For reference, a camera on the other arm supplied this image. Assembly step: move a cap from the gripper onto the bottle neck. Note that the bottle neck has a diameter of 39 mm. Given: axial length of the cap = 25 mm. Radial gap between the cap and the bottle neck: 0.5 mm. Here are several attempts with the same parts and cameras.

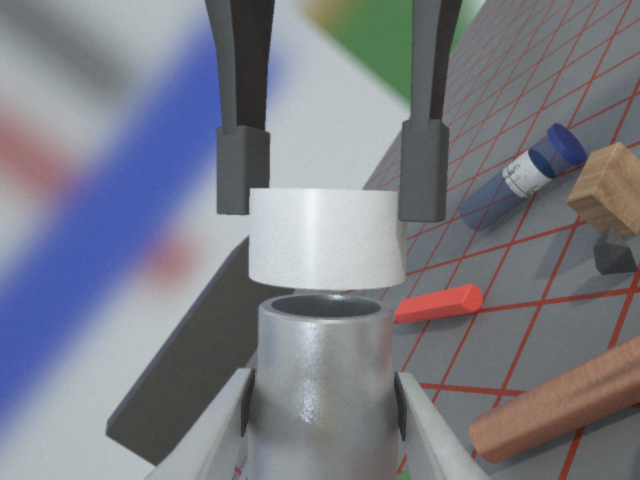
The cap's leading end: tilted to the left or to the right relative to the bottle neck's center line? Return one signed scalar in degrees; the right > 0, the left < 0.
0

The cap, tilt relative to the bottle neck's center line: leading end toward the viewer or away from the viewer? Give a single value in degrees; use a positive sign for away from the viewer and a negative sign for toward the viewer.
0
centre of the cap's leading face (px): (327, 276)
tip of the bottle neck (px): (326, 305)

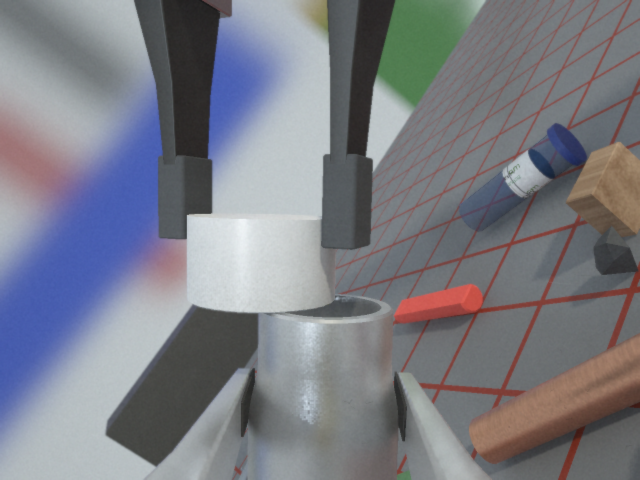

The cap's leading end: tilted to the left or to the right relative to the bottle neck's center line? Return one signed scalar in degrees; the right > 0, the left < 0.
0

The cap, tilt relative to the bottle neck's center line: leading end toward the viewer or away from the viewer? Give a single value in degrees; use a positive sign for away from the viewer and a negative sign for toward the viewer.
0
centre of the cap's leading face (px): (262, 297)
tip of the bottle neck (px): (326, 305)

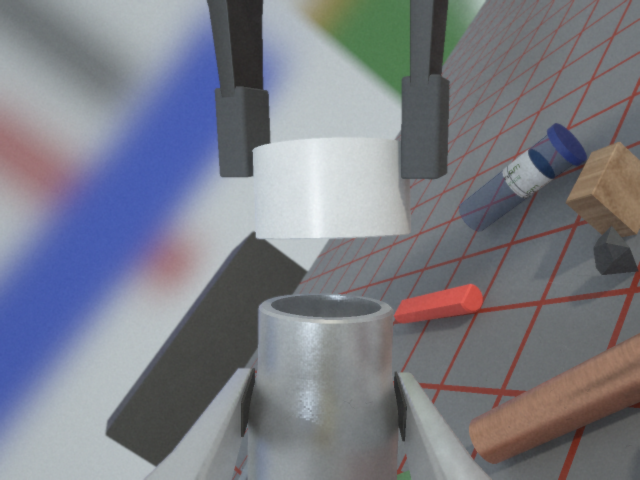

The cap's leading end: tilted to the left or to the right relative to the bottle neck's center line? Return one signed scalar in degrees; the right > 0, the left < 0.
+3

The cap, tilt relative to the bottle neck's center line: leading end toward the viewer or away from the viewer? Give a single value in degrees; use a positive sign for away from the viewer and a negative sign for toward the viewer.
-2
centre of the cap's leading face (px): (333, 235)
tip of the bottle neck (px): (326, 305)

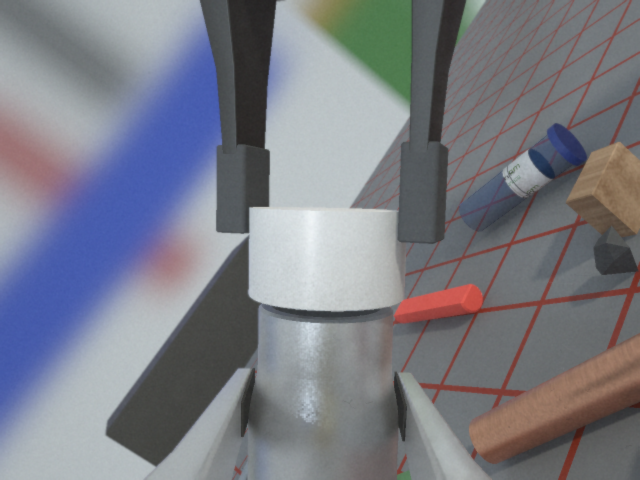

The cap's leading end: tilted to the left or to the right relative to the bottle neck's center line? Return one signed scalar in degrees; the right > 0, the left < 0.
0

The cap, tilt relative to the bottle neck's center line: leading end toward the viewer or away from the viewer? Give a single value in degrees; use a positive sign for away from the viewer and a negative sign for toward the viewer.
0
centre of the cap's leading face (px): (326, 295)
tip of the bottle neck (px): (326, 305)

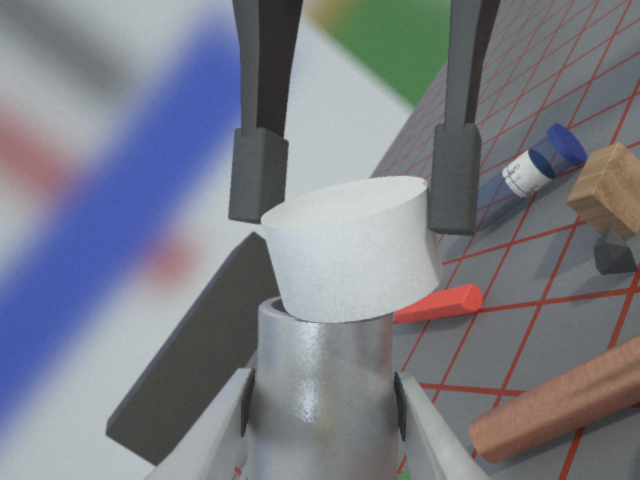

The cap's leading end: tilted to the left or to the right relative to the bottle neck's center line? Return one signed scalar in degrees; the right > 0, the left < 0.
+14

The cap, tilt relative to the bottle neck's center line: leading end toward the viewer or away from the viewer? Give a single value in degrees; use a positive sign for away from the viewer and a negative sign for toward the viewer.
+13
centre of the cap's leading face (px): (361, 285)
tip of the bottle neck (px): (326, 305)

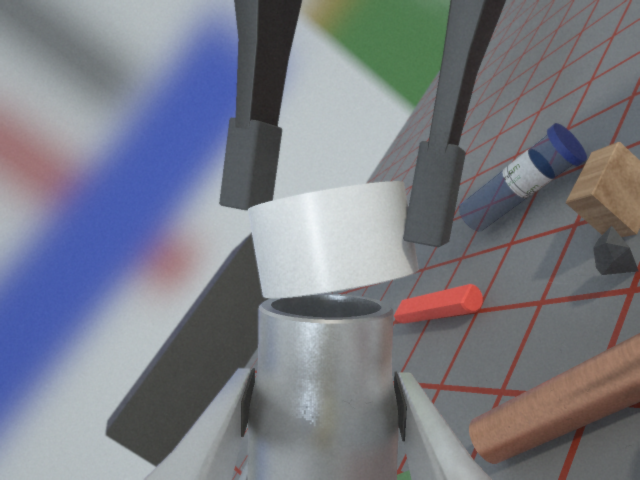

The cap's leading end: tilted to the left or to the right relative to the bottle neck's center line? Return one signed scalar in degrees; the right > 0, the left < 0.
+11

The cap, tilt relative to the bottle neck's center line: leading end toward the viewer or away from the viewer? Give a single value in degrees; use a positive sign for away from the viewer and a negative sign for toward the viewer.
-4
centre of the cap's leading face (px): (340, 282)
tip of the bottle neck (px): (326, 305)

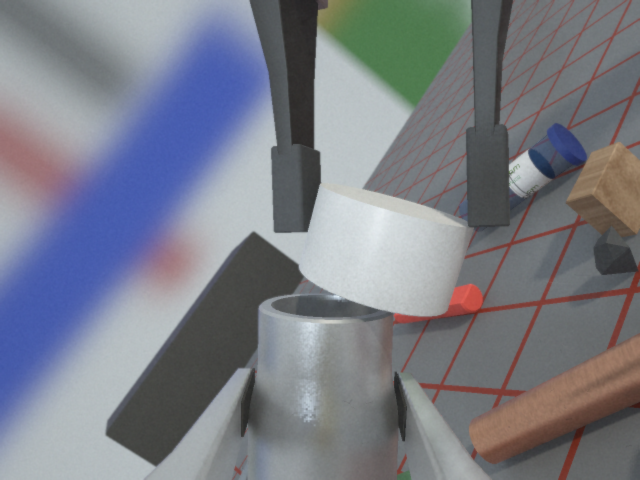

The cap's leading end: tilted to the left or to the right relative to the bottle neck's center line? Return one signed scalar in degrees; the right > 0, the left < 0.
-14

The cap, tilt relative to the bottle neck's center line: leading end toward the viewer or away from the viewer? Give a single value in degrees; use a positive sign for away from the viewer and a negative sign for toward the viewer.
+6
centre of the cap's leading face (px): (372, 285)
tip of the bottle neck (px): (326, 305)

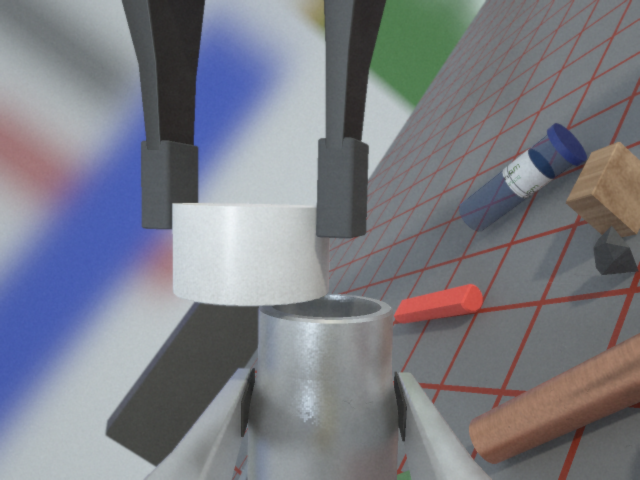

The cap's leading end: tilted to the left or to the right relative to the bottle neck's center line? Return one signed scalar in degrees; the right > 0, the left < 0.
0

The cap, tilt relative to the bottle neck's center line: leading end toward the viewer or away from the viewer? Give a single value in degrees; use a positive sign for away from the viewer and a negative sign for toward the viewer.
0
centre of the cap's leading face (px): (252, 290)
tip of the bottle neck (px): (326, 305)
